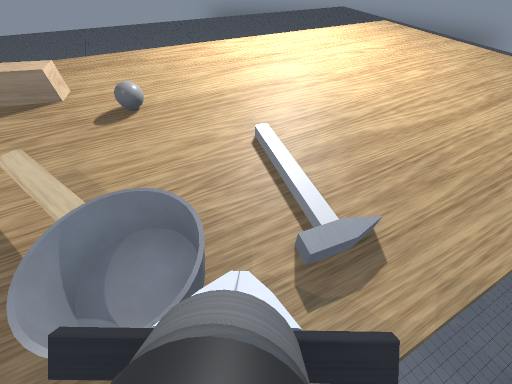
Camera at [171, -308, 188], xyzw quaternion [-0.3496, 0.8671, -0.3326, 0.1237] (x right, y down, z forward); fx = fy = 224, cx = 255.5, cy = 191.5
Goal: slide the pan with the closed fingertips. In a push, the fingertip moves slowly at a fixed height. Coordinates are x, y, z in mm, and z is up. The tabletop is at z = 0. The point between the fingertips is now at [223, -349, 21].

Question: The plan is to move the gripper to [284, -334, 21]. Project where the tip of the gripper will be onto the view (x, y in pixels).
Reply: [176, 236]

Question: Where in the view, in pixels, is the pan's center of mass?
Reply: [125, 262]

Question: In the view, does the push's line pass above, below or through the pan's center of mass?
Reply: Above it

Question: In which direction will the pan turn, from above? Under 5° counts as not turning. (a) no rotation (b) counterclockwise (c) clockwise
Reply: b

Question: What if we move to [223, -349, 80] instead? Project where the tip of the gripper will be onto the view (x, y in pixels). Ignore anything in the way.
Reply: [235, 232]

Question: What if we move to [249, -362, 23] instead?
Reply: [229, 240]

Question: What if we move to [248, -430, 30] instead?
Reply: [282, 191]

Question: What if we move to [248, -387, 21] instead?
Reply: [251, 223]
